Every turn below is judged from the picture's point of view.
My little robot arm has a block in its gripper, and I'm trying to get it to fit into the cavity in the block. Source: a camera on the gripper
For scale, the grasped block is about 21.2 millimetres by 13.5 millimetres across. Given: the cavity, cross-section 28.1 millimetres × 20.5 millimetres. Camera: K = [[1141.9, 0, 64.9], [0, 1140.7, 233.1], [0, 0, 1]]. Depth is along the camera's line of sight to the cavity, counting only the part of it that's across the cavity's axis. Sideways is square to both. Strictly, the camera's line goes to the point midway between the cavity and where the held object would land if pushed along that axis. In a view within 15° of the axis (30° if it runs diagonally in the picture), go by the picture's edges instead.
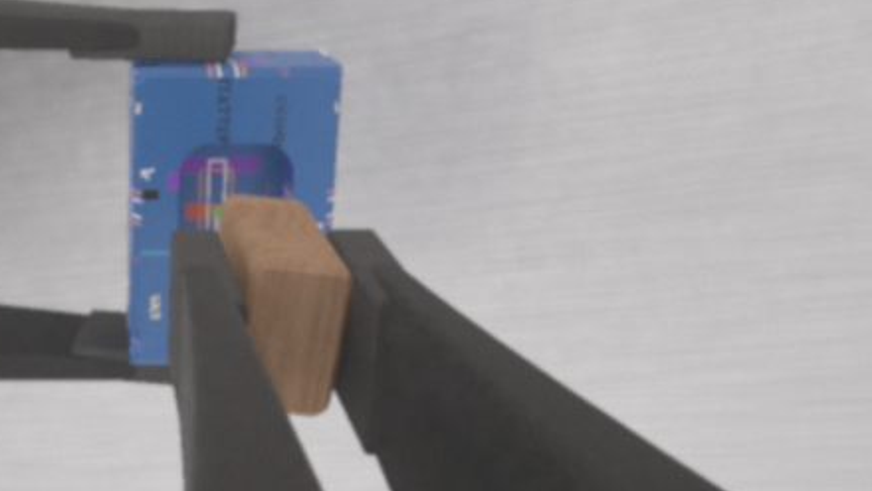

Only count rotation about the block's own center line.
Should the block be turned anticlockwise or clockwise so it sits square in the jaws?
anticlockwise
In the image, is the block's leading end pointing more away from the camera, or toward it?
away
